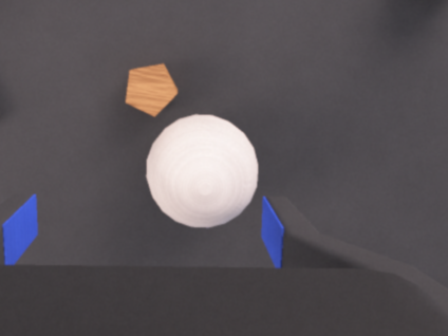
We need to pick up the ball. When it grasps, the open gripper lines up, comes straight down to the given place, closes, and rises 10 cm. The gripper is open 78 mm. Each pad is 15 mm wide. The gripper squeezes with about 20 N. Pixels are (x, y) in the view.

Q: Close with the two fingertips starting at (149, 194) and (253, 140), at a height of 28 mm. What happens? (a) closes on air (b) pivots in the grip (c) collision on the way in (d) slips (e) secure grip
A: e
